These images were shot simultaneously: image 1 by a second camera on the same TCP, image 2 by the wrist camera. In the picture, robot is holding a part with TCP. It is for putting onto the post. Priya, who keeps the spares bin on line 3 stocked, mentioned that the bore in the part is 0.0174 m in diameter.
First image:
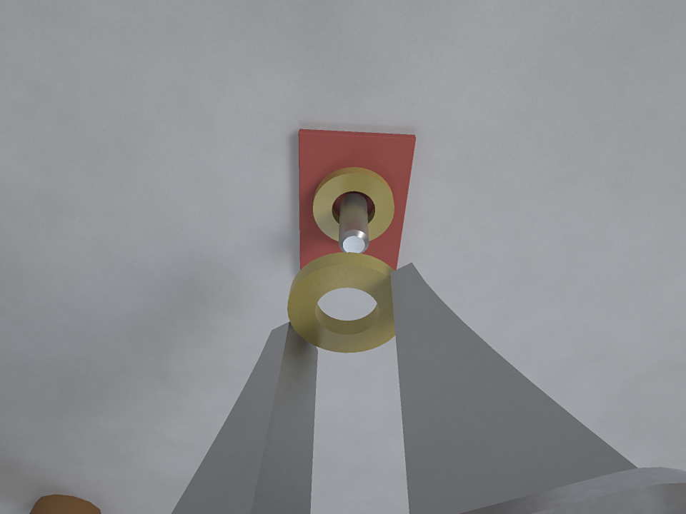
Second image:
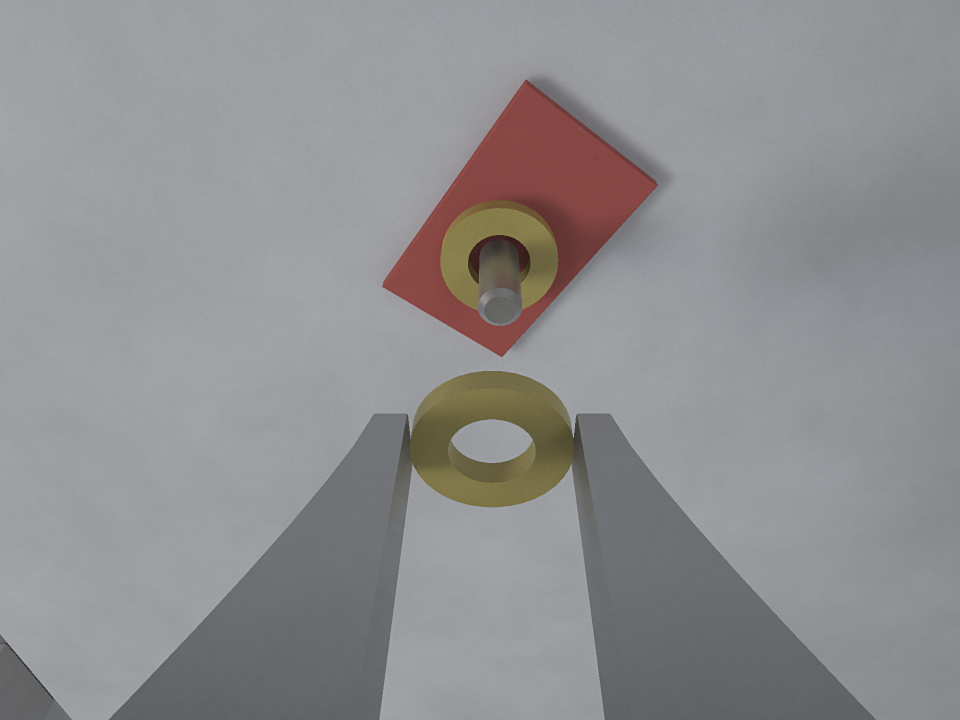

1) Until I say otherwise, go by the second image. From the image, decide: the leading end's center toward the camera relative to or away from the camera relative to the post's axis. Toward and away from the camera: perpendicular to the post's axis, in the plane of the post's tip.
Away

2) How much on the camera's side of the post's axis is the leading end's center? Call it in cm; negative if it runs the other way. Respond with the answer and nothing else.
-0.69

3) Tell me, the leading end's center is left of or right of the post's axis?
Left
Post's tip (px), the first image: (353, 245)
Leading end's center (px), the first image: (347, 298)
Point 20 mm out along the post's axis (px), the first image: (354, 280)
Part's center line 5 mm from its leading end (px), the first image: (347, 310)
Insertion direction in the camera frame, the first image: [0.02, -0.59, 0.81]
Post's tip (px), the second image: (500, 310)
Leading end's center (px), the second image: (491, 432)
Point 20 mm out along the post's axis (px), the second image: (501, 358)
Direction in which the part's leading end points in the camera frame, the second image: [0.02, -0.59, 0.81]
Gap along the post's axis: 3.65 cm
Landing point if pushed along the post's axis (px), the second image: (491, 334)
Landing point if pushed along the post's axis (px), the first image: (348, 228)
